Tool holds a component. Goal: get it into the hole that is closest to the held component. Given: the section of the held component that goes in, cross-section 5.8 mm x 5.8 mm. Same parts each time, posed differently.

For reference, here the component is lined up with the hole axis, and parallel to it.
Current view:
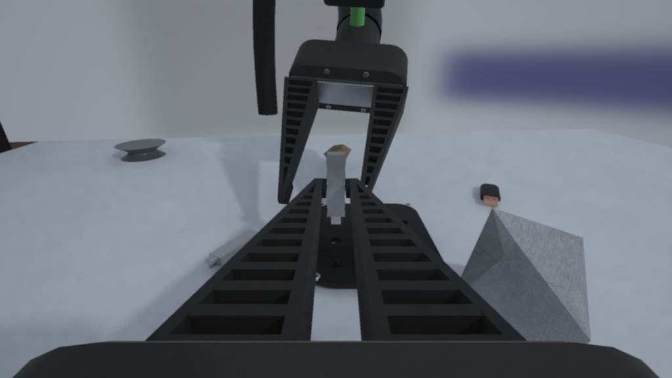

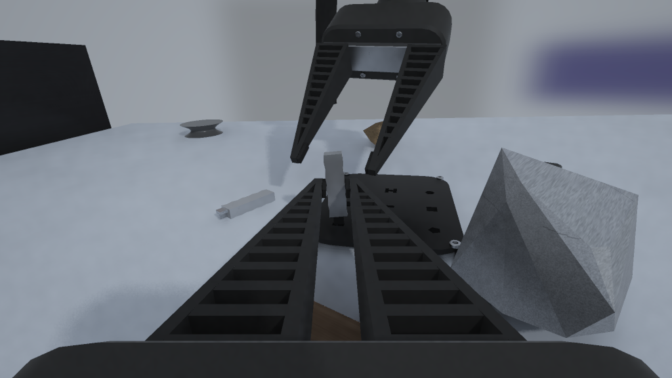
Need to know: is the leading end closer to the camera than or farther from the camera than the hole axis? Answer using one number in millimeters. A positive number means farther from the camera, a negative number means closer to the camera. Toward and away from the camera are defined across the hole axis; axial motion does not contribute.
0
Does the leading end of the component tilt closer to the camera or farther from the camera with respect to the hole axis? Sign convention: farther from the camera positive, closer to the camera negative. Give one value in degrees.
-0.6

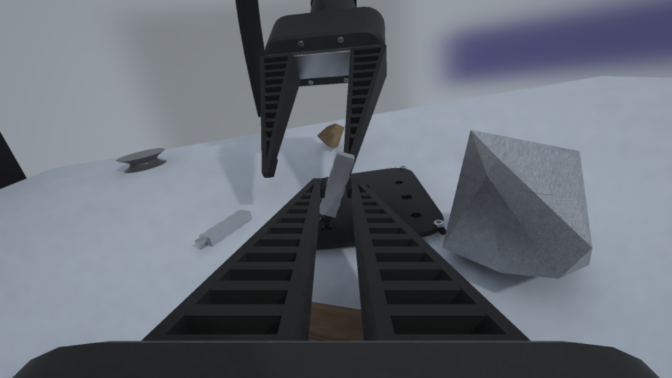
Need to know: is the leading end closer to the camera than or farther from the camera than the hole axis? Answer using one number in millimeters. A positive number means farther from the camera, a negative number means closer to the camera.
-2
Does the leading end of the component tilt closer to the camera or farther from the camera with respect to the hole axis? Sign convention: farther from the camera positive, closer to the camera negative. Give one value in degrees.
3.7

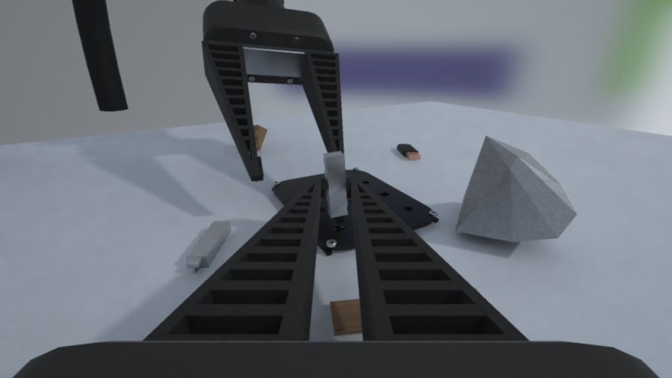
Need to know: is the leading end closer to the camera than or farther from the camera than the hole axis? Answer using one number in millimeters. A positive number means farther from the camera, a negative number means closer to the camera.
0
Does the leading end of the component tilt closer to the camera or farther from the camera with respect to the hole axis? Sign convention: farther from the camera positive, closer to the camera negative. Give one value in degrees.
2.3

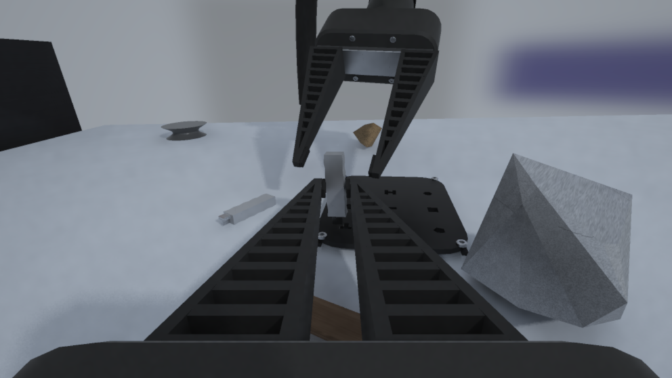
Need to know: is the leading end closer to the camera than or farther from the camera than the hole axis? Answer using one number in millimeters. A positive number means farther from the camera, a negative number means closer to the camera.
-2
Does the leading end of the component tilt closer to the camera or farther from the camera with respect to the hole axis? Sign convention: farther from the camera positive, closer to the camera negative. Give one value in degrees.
-0.2

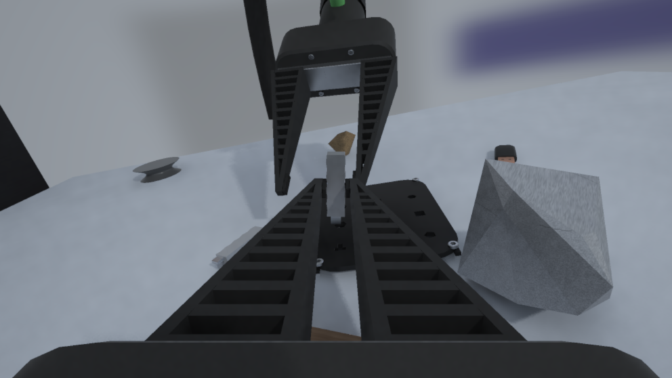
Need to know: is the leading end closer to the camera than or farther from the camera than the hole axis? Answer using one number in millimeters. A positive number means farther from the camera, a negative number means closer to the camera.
1

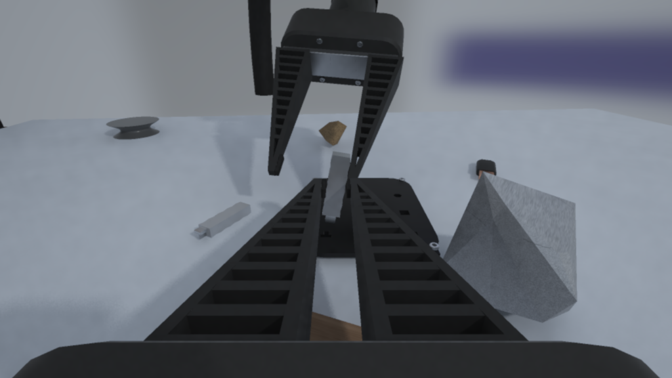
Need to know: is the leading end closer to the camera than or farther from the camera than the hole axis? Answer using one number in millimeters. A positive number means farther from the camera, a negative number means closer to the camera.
-4
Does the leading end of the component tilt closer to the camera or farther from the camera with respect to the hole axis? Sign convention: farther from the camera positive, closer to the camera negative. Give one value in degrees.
0.5

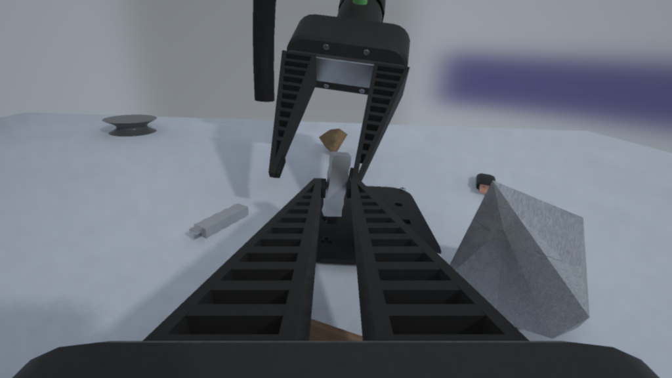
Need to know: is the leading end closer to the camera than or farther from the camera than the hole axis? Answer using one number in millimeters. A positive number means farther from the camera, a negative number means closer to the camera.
1
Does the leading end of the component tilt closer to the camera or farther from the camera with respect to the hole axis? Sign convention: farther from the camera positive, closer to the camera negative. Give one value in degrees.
1.0
